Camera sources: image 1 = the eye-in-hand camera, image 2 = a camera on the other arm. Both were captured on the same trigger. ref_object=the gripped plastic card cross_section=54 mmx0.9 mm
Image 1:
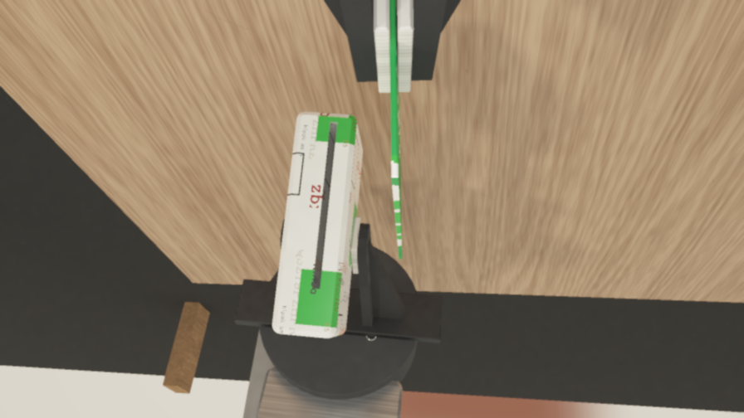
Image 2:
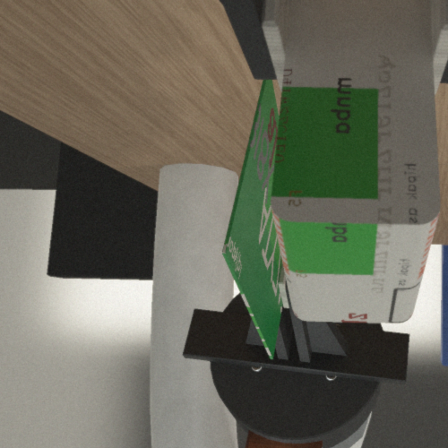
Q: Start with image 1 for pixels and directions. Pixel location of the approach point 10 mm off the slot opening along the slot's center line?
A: (321, 196)

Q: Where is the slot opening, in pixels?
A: (325, 203)

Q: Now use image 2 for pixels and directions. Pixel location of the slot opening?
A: (344, 123)

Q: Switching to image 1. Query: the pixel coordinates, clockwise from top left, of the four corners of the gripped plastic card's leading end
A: (396, 83), (399, 83), (402, 254), (398, 254)

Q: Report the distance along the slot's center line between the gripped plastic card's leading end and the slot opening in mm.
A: 22 mm

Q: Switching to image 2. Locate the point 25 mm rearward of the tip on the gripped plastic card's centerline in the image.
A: (261, 202)

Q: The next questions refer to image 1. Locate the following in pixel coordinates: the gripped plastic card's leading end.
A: (399, 166)

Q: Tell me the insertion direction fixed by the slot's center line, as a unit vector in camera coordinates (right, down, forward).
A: [0.04, 0.19, 0.98]

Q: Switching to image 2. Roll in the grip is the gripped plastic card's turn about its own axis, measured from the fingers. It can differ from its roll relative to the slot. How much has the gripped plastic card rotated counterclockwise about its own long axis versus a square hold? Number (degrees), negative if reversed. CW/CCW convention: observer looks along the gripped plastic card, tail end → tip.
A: 0

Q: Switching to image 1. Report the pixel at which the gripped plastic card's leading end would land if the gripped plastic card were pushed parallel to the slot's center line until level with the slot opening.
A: (399, 183)

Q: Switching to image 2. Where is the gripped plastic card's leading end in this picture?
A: (247, 151)

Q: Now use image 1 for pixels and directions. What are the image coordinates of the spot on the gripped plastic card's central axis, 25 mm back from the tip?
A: (398, 137)

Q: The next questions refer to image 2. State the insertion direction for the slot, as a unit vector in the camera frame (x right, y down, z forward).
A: [0.00, -0.48, -0.88]

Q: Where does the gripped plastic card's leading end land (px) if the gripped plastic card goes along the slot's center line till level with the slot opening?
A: (232, 89)

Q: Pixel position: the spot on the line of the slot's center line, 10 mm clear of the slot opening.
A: (344, 152)

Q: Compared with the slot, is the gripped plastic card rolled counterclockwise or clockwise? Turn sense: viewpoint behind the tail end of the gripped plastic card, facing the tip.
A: Counterclockwise

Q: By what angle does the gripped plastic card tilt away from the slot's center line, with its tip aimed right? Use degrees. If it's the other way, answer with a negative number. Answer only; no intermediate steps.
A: -1

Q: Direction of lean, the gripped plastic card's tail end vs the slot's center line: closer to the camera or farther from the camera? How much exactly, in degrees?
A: 1° farther

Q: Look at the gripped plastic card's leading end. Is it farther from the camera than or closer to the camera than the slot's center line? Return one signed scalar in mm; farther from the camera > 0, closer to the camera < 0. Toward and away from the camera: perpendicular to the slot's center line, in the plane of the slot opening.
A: 12

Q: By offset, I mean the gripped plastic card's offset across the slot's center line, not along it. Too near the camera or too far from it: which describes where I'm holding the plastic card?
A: Too far from it.

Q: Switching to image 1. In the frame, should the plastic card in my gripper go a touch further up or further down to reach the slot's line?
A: down

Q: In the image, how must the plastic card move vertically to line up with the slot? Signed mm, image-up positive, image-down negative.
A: -6 mm
